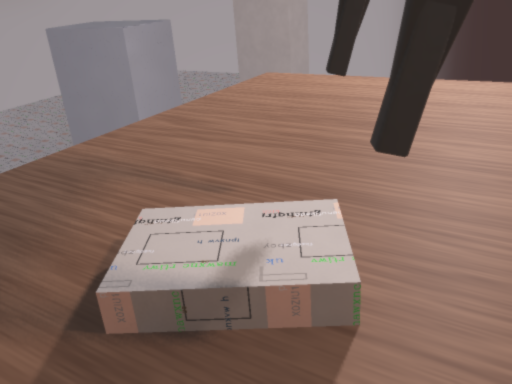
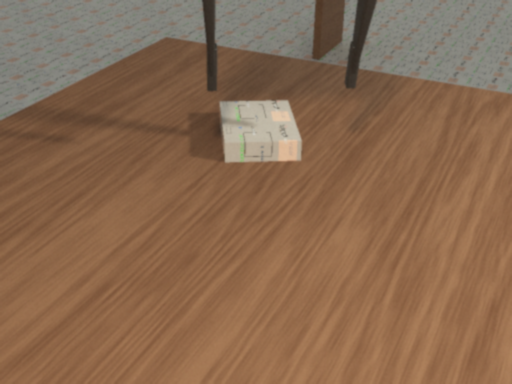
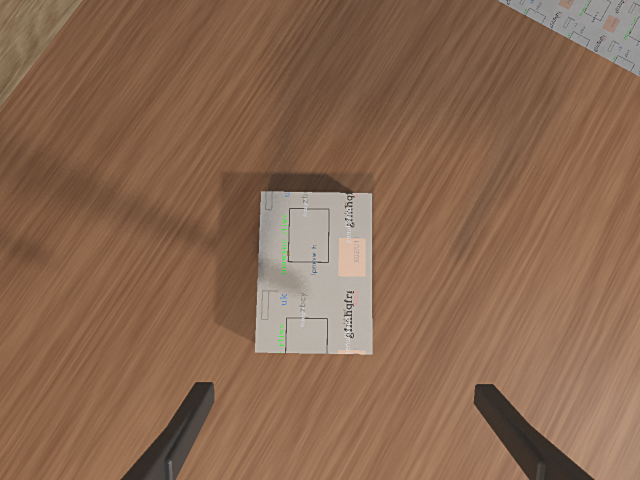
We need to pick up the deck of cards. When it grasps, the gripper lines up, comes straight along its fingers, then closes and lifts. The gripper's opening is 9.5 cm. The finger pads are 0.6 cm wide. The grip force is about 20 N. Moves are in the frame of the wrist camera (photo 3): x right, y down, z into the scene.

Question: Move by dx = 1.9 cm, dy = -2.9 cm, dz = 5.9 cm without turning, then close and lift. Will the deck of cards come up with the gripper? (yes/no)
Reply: no

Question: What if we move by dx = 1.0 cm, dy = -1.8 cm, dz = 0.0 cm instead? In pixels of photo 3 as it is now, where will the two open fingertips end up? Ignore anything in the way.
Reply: [241, 343] and [500, 345]

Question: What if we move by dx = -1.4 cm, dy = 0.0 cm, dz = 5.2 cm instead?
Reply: [219, 346] and [401, 347]
